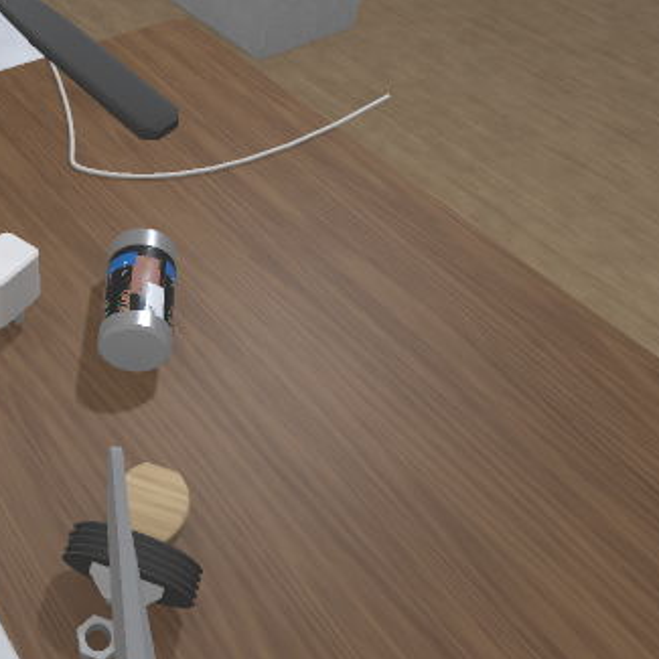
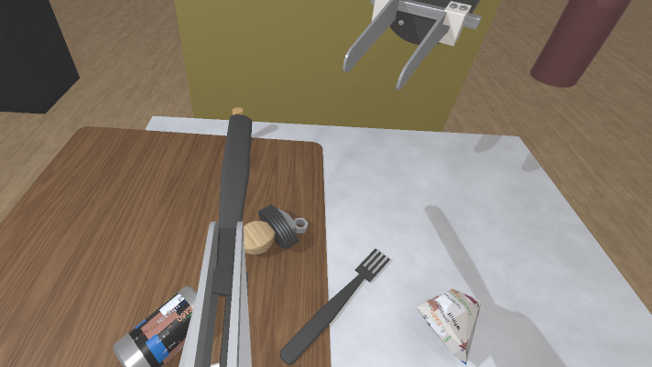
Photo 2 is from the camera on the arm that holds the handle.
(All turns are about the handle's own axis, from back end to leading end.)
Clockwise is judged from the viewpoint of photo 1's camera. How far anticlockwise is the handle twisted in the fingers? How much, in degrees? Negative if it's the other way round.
+12.3

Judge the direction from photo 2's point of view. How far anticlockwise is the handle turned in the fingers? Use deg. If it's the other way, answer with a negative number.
-12.3
